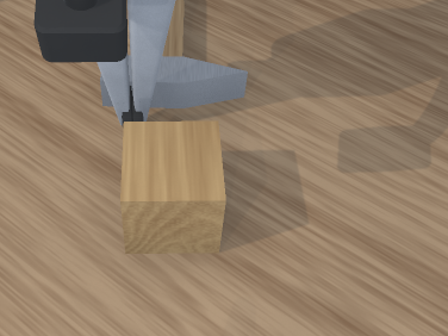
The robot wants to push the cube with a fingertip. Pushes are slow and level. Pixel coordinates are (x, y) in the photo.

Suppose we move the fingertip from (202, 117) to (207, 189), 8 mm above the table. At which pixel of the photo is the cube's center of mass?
(171, 187)

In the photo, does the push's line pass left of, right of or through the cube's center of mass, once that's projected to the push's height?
Right of it

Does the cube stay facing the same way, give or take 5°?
No
